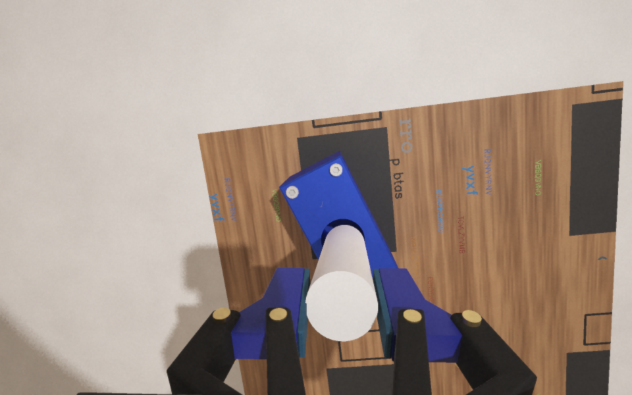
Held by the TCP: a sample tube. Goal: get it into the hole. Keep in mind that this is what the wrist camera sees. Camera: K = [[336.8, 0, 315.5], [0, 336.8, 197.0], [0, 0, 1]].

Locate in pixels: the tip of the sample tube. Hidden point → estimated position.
(344, 244)
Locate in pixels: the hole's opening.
(342, 239)
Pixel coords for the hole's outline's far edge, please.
(344, 260)
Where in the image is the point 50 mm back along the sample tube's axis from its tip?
(343, 272)
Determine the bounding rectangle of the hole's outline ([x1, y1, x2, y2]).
[321, 218, 364, 260]
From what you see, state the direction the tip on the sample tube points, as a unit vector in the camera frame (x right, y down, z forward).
[0.10, -0.08, 0.99]
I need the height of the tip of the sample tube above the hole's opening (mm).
4 mm
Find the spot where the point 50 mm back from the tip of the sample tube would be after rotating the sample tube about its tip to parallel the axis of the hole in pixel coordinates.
(348, 287)
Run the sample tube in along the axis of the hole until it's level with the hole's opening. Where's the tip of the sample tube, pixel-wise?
(344, 241)
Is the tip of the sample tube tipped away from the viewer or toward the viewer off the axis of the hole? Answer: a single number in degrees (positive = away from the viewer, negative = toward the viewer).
7
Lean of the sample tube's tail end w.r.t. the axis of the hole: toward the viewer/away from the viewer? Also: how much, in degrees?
toward, 7 deg
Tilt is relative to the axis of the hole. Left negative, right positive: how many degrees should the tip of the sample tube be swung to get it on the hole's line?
-2°
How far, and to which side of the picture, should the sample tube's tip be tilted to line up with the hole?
2° to the left
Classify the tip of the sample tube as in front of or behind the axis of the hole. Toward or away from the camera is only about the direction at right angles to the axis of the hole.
behind
